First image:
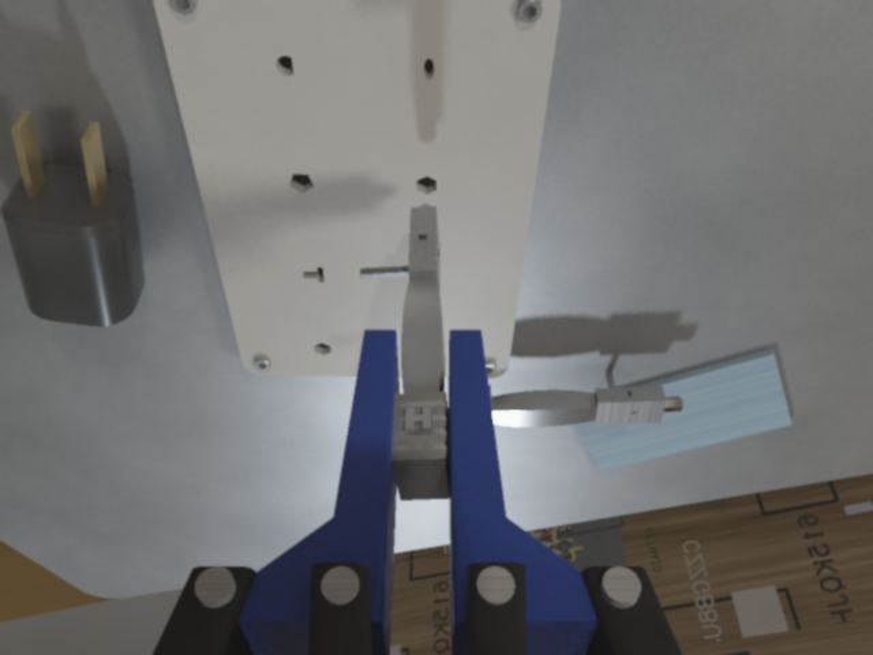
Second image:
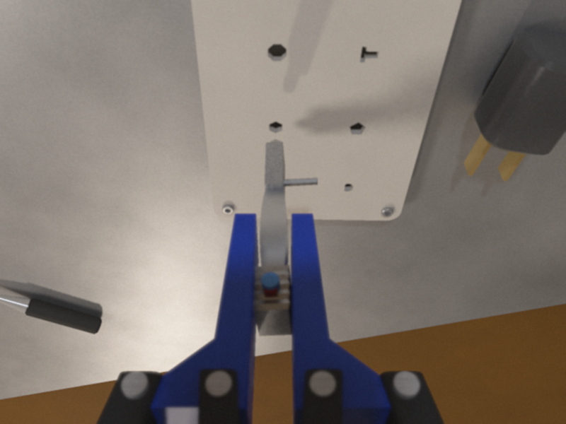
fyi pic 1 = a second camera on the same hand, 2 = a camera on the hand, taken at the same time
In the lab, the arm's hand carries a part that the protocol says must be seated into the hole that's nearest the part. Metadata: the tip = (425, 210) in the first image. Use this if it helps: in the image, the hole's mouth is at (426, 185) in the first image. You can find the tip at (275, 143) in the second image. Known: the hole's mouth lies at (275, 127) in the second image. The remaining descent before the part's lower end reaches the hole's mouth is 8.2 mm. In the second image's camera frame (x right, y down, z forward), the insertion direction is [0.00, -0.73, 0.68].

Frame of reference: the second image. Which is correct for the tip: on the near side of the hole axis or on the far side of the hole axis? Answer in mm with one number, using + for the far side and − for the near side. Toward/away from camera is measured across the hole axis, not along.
-0.1
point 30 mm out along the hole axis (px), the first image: (425, 283)
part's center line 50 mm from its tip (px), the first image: (422, 406)
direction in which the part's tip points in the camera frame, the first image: [0.00, -0.73, 0.68]
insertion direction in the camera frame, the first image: [0.00, -0.73, 0.68]
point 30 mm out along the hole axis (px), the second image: (274, 193)
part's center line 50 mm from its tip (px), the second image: (273, 274)
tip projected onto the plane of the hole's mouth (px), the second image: (276, 127)
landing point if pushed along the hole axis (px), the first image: (426, 185)
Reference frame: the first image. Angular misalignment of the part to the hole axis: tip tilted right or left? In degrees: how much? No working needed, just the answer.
0°
